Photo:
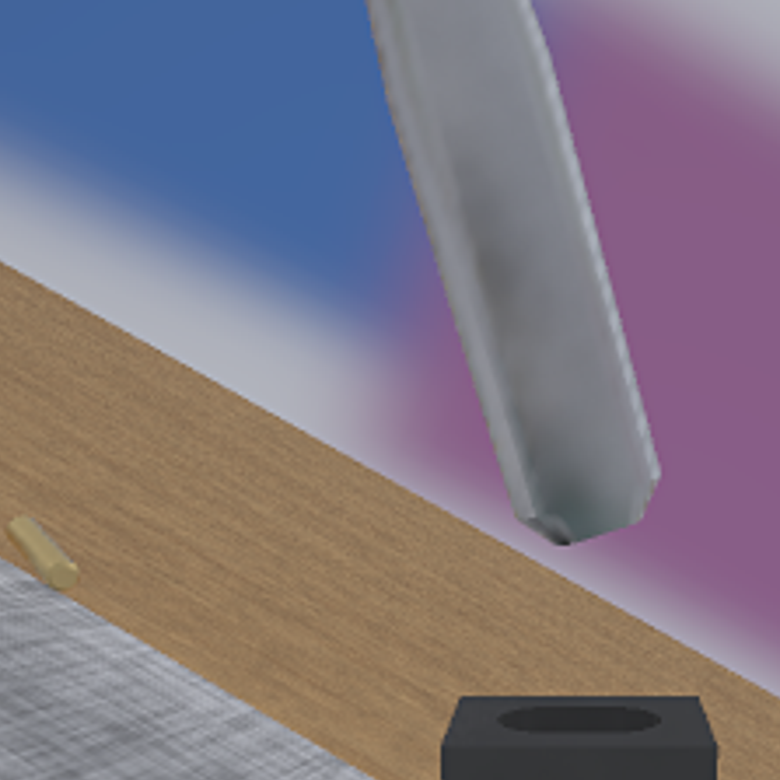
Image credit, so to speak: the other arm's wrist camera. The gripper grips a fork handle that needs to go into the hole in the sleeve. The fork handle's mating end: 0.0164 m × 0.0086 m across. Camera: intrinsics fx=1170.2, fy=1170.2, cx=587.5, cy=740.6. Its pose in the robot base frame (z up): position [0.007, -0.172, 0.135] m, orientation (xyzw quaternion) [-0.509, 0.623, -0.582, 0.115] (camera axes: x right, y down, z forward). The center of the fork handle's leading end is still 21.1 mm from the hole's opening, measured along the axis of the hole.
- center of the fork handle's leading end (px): [598, 532]
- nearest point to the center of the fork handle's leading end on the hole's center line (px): [579, 531]
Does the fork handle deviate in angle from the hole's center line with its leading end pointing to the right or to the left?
right
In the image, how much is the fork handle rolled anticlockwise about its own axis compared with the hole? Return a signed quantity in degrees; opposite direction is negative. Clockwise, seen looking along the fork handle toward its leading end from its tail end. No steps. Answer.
+10.3
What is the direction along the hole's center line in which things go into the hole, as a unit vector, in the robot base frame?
[-0.27, -0.36, -0.89]
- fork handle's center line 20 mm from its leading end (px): [544, 343]
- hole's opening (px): [579, 719]
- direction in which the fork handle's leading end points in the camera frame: [0.28, 0.91, 0.31]
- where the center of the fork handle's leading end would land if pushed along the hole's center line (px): [597, 720]
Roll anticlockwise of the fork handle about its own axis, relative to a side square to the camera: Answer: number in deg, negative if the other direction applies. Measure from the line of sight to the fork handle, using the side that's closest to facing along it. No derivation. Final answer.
+9.0
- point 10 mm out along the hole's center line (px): [579, 632]
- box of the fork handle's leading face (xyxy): [555, 518, 641, 546]
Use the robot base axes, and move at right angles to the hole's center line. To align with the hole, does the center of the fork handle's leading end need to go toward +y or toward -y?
+y
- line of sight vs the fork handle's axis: 81.3 degrees
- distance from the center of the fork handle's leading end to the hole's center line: 2.1 mm
